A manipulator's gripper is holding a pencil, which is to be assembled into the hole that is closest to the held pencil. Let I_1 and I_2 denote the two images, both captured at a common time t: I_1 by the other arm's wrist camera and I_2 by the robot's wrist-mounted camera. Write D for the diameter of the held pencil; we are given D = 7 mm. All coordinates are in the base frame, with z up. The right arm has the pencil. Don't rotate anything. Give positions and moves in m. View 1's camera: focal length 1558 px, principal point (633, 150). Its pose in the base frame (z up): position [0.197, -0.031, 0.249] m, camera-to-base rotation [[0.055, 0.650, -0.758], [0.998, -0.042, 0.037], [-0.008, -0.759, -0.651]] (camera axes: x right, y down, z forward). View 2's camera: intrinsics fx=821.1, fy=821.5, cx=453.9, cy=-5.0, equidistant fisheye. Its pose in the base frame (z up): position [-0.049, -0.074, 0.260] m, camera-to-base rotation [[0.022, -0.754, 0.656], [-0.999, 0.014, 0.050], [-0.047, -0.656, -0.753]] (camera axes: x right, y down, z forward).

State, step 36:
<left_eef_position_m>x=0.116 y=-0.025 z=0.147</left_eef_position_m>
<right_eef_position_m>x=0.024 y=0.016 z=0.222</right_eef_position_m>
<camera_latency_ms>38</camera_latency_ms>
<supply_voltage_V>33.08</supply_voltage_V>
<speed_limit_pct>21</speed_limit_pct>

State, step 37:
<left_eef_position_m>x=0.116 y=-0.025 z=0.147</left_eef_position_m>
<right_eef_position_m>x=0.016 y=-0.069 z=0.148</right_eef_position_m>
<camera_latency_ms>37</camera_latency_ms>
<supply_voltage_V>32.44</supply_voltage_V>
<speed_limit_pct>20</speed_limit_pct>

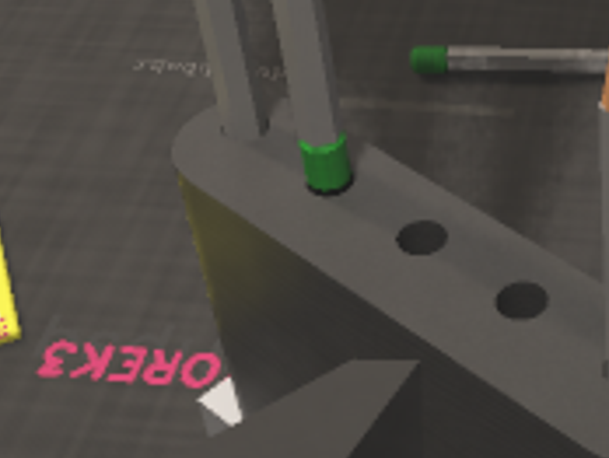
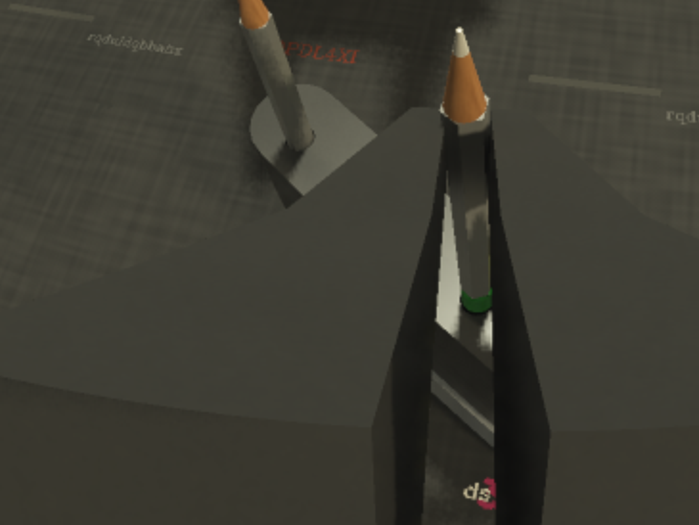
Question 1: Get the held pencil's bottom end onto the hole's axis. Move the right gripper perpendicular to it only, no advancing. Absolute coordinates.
x=0.016 y=-0.069 z=0.148
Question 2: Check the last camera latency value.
37 ms
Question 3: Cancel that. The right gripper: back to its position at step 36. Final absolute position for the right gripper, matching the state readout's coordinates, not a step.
x=0.024 y=0.016 z=0.222
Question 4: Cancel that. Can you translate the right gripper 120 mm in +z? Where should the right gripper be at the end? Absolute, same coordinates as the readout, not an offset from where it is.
x=0.016 y=-0.069 z=0.268
